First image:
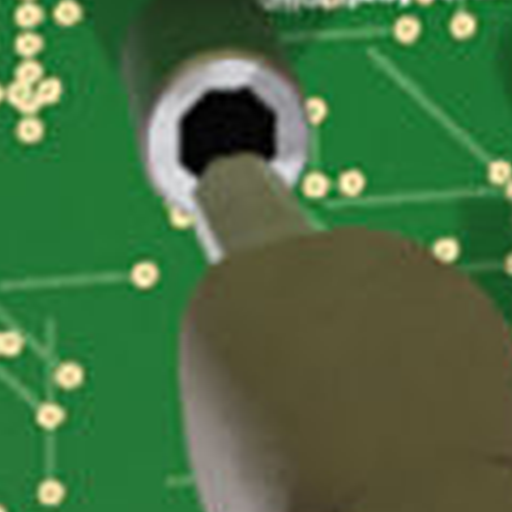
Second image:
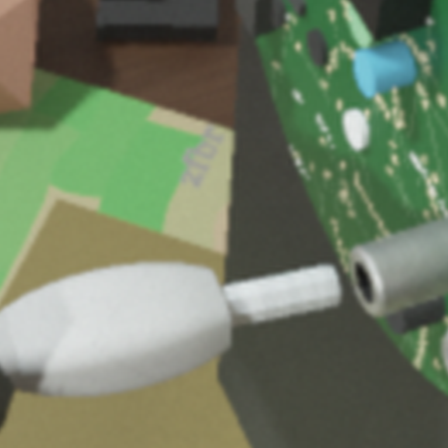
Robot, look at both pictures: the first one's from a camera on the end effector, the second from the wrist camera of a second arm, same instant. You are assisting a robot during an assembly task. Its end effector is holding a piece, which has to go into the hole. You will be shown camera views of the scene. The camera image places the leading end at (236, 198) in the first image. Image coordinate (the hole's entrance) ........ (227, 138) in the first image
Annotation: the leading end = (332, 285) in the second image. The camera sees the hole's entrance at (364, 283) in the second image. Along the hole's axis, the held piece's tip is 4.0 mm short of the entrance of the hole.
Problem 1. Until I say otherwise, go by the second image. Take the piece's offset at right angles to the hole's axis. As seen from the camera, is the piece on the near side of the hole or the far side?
near
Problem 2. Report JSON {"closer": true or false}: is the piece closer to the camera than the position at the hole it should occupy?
{"closer": true}
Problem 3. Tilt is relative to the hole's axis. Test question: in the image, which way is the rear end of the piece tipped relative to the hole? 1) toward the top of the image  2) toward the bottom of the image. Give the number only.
1
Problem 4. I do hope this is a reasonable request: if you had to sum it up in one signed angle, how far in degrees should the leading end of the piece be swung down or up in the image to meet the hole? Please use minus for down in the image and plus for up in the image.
+7°
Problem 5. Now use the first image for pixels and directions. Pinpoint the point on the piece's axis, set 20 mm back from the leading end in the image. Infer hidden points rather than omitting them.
(332, 371)
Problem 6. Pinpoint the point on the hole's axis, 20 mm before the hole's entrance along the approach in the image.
(272, 275)
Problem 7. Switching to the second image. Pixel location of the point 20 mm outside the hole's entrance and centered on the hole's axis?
(199, 338)
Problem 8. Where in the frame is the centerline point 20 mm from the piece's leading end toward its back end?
(159, 320)
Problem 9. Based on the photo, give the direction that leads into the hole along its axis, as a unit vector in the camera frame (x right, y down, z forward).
[0.93, -0.31, 0.17]
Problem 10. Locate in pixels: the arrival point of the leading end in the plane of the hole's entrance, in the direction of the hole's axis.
(365, 274)
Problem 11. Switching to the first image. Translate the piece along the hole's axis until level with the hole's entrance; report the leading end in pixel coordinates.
(228, 173)
